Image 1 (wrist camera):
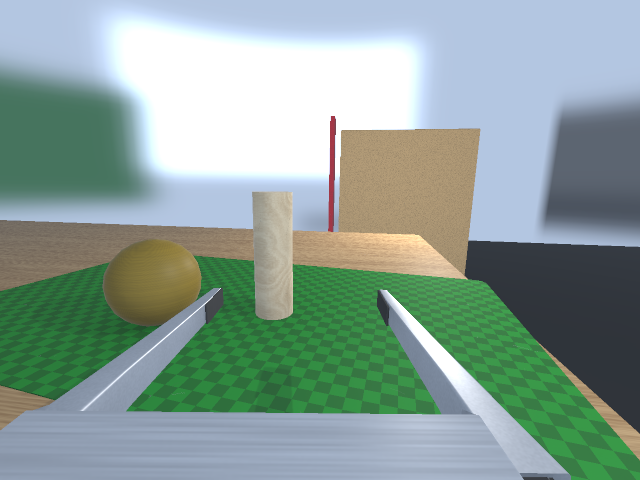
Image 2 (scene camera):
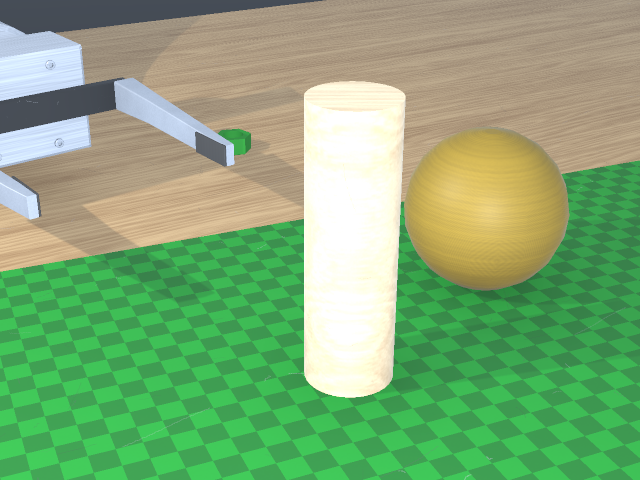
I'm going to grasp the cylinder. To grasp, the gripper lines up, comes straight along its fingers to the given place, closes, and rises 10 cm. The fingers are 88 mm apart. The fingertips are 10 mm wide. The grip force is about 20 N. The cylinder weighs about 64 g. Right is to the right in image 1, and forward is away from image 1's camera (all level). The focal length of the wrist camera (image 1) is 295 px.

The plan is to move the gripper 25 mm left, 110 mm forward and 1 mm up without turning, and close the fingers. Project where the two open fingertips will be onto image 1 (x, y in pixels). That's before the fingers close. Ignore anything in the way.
(233, 251) and (327, 252)

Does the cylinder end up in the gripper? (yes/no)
yes

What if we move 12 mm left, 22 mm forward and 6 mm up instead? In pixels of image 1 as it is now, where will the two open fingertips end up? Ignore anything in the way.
(214, 274) and (351, 276)

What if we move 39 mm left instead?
(155, 295) and (309, 297)

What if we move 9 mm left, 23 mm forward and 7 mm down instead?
(221, 292) and (355, 293)

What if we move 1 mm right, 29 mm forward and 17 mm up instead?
(238, 255) and (371, 257)
